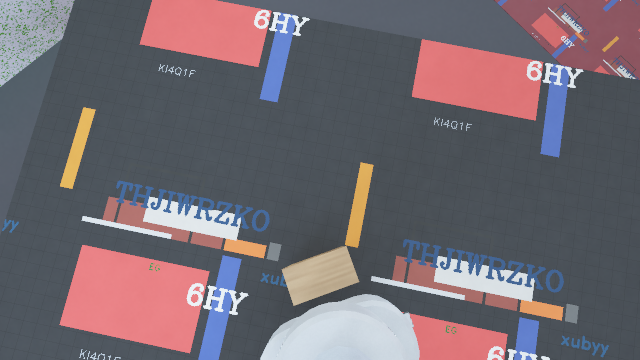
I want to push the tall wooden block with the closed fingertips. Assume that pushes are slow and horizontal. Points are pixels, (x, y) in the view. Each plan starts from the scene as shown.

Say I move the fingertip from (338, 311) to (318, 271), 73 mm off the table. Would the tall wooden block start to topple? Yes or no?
Yes

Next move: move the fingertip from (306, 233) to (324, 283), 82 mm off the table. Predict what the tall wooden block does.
It starts to tip over.
